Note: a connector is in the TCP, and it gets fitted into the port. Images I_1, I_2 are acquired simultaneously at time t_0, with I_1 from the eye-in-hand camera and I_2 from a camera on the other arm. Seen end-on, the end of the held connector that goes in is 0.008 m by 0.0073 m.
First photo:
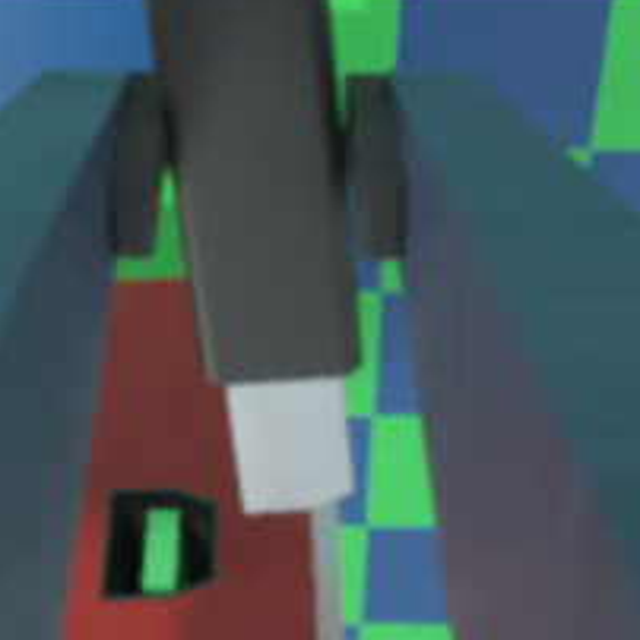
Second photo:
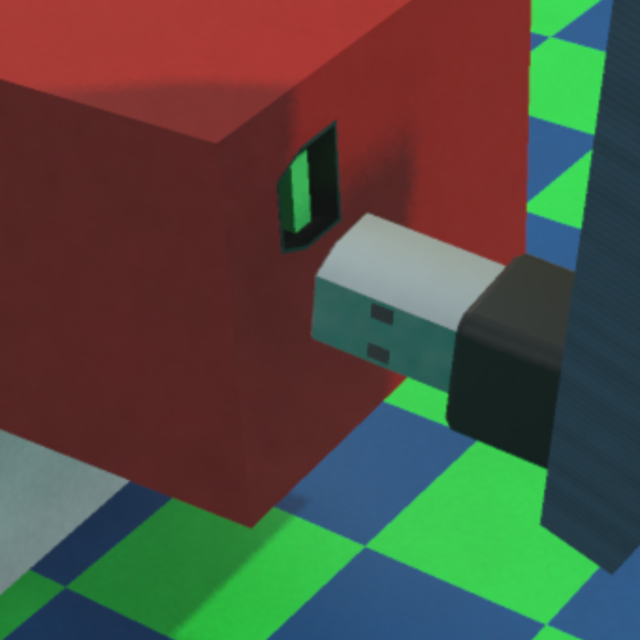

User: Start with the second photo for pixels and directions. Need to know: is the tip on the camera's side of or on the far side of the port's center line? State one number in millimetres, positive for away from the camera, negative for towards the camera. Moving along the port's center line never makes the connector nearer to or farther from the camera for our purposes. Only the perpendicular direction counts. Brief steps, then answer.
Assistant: The second photo: tip at [336, 281], port at [309, 194]
The first photo: tip at [298, 465], port at [160, 542]
Let g be the gap along the axis, d the offset away from the second photo's camera, and s the offset downward in the second photo
s ≈ 5.6 mm
In the second photo it looks 3.7 mm out along the axis: 0.87 g + 0.5 d - 0.01 s = 3.7
In the first photo it looks 10.2 mm across the axis (right is positive): -0.68 d + 0.73 s = 10.2
Solving: g = 9.5 mm, d = -9.0 mm
Answer: -9.0
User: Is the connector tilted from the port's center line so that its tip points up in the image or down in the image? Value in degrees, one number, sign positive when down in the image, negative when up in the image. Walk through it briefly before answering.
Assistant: Tip at [336, 281]
10 mm back along its center line: [457, 329]
If it were straight, that would be at [454, 319]
The difference has a component of 8.8 px down in the image
At about 14.12 px/mm, that's 8.8 / 14.12 = 0.6 mm
Its tail end leans asin(0.6 / 10) = 3° that way, so its tip points up in the image
Answer: -3
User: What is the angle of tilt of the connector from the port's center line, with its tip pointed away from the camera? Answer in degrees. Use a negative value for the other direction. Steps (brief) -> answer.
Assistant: Tip at [336, 281]
10 mm back along its center line: [457, 329]
If it were straight, that would be at [454, 319]
The difference has a component of 7.0 px away from the camera
At about 5.92 px/mm, that's 7.0 / 5.92 = 1.2 mm
Its tail end leans asin(1.2 / 10) = 7° that way, so its tip points towards the camera
Answer: -7
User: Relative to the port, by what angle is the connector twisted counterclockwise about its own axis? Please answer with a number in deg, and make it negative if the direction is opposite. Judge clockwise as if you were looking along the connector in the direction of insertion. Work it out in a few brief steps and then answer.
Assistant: Across its tip, its midline runs from [333, 324] to [339, 235]
Matched to the port, that would run from [333, 324] to [339, 235]
So it's rolled about 0°
Answer: 0
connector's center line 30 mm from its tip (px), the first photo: [254, 100]
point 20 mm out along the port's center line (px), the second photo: [532, 262]
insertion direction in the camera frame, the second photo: [-0.85, -0.33, 0.42]
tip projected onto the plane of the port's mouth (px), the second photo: [231, 247]
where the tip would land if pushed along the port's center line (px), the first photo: [303, 549]
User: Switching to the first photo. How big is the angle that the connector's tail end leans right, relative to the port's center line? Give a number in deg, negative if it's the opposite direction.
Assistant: -3
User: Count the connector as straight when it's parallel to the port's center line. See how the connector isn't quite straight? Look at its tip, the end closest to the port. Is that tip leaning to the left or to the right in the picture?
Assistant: Right
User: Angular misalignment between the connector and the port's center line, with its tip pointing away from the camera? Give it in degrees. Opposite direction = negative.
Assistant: -7
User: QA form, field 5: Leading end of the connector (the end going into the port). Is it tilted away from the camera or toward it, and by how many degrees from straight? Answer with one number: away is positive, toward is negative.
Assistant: -7°
